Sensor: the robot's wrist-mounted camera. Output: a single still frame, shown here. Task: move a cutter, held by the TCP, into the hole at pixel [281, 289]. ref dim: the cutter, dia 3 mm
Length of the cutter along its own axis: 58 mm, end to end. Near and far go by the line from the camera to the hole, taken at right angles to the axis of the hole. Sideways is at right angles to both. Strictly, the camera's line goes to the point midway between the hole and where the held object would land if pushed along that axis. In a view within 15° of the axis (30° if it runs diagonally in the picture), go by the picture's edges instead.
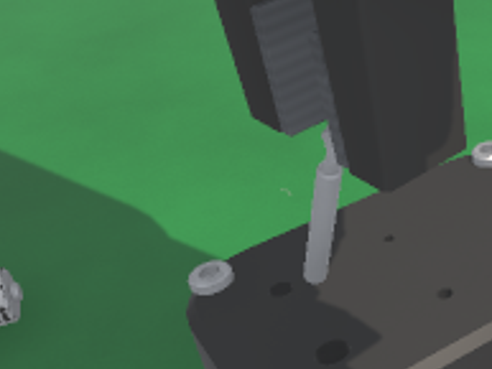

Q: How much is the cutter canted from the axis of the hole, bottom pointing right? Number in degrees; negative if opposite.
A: -10
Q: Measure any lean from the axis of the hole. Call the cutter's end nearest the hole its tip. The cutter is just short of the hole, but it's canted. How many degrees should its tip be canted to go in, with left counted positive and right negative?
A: -10°
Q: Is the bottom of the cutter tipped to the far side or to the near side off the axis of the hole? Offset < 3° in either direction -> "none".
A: Far side
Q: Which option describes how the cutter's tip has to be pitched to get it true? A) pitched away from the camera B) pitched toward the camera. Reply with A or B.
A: B
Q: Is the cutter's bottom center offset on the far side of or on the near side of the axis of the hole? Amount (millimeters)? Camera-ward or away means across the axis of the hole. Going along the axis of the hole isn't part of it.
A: Near side, 5 mm
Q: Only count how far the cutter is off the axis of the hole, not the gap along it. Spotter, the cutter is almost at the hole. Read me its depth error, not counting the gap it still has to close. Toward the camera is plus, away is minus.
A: +5 mm
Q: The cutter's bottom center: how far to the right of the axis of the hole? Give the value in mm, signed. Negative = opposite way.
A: 5
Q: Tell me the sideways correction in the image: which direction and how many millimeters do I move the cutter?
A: Left, 5 mm
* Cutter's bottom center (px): [315, 275]
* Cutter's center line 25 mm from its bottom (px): [329, 172]
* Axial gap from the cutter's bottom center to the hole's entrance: 4 mm
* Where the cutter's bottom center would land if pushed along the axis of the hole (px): [321, 298]
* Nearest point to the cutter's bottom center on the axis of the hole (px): [274, 266]
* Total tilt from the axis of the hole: 26°
